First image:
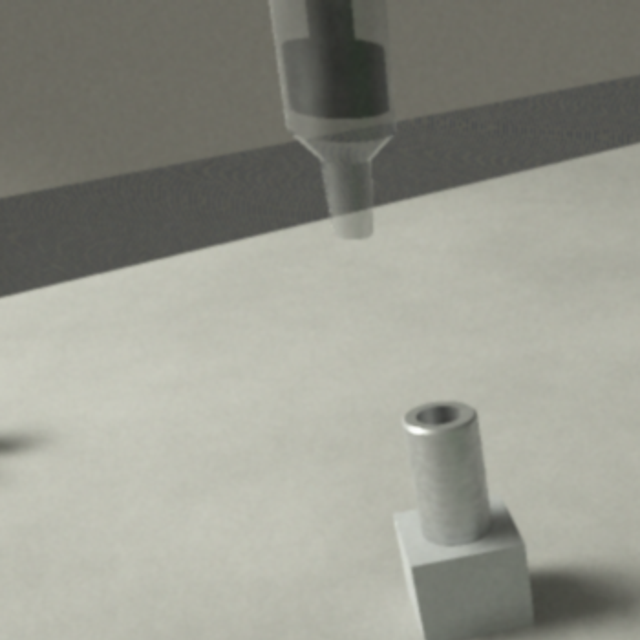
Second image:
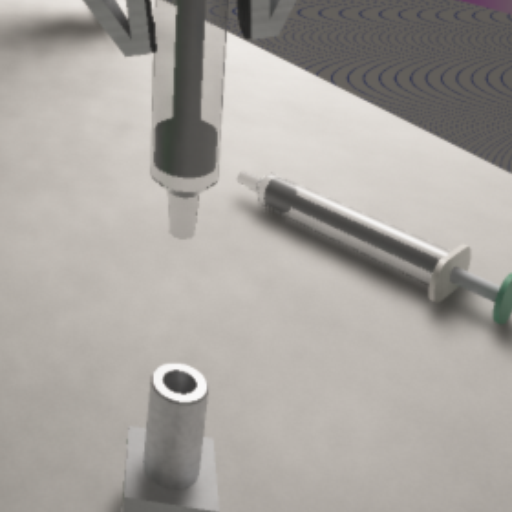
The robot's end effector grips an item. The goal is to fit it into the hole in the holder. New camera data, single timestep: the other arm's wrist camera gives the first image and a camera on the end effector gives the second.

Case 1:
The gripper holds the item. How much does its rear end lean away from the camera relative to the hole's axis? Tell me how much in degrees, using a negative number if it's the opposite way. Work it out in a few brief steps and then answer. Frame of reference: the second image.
If it were straight, the item would be seen about 62° from end-on
It's seen about 57° from end-on
Its rear end leans 62 - 57 = 5° toward the camera, so its leading end points away from the camera
=> -5
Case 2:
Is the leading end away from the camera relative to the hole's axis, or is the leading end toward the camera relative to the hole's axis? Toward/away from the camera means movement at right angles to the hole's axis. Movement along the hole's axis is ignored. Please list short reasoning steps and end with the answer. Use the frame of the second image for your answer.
The second image: leading end at [182, 232], hole at [179, 381]
The first image: leading end at [353, 233], hole at [439, 415]
Let g be the gap along the axis, d the offset away from the second image's camera, and s the offset to the right in the second image
s ≈ -2.2 mm
In the second image it looks 23.5 mm out along the axis: 0.79 g + 0.62 d + 0.01 s = 23.5
In the first image it looks -6.5 mm across the axis (right is positive): -1.0 d - 0.03 s = -6.5
Solving: g = 24.6 mm, d = 6.6 mm
=> away
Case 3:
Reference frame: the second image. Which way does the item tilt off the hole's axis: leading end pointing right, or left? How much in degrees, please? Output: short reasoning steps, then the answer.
Leading end at [182, 232]
30 mm back along its center line: [188, 73]
If it were straight, that would be at [198, 69]
The difference has a component of 9.0 px left
At about 6.08 px/mm, that's 9.0 / 6.08 = 1.5 mm
Its rear end leans asin(1.5 / 30) = 3° that way, so its leading end points right
=> 3 degrees right
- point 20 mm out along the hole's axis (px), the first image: [414, 263]
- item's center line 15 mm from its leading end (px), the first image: [338, 93]
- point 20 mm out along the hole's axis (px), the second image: [190, 278]
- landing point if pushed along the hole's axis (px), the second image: [169, 355]
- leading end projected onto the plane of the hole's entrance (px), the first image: [390, 428]
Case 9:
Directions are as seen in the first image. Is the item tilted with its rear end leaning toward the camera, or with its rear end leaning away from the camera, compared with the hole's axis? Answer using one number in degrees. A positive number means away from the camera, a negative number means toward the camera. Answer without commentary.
-3
